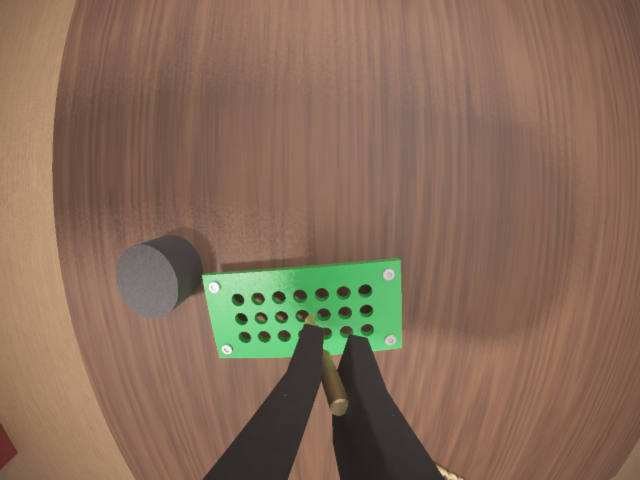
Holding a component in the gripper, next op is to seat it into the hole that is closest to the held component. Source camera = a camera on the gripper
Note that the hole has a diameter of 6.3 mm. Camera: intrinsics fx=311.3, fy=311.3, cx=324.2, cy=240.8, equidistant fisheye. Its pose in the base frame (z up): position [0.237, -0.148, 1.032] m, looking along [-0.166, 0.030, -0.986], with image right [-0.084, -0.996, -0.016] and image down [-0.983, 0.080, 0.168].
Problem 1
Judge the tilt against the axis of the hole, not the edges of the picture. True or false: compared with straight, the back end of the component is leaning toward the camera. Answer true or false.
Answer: true

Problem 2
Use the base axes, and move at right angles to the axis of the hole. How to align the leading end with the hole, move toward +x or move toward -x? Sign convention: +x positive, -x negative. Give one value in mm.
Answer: 0.8

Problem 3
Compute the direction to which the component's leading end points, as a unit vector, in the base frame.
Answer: [-0.03, 0.18, -0.98]

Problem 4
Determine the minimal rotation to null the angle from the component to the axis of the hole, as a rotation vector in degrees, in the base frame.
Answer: [-10, -2, 0]

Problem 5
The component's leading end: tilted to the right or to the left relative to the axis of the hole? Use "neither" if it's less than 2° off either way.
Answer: left

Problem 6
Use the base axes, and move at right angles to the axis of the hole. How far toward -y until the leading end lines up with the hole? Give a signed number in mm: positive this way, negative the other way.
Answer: -3.2

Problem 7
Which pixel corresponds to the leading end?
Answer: (309, 317)

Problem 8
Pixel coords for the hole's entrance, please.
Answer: (302, 316)

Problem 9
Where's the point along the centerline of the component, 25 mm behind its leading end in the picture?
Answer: (317, 341)

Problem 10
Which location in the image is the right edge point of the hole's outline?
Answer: (309, 317)

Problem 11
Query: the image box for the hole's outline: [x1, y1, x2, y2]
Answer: [295, 309, 309, 322]

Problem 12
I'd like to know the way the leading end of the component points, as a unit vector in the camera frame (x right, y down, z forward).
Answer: [-0.16, -0.12, 0.98]

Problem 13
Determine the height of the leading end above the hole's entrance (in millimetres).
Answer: 0.6

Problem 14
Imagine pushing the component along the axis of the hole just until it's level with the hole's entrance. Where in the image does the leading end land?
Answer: (309, 317)
